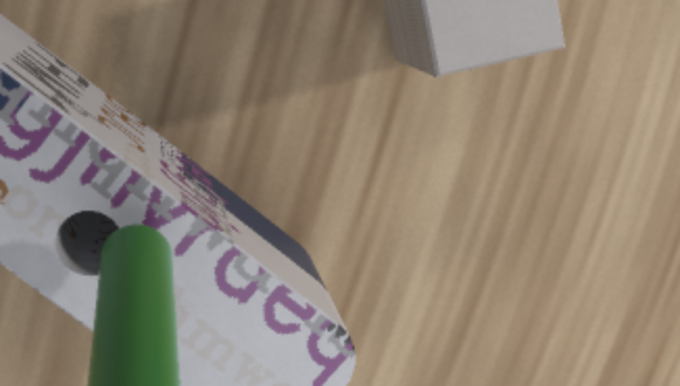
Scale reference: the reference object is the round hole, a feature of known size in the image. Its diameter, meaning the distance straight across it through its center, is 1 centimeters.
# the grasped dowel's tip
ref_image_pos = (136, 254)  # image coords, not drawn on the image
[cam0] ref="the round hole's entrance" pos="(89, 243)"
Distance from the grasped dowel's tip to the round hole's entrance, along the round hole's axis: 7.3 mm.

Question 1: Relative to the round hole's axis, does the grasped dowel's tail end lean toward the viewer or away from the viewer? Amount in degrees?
6° away
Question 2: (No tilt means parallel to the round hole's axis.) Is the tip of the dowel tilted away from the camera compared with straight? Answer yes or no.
no
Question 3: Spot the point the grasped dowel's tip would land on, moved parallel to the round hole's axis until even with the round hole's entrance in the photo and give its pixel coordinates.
(137, 239)
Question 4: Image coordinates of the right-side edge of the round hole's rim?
(123, 248)
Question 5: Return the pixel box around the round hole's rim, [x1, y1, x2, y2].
[55, 210, 123, 275]
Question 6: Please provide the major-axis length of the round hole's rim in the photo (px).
68
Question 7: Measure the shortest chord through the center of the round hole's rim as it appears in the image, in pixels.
65
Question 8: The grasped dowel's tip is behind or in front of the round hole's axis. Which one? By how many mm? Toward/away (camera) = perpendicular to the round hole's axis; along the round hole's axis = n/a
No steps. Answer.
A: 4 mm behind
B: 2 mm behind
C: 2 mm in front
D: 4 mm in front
C
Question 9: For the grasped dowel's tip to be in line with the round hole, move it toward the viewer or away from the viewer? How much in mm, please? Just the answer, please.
2 mm away
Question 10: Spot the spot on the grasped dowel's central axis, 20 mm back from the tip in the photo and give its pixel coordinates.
(135, 322)
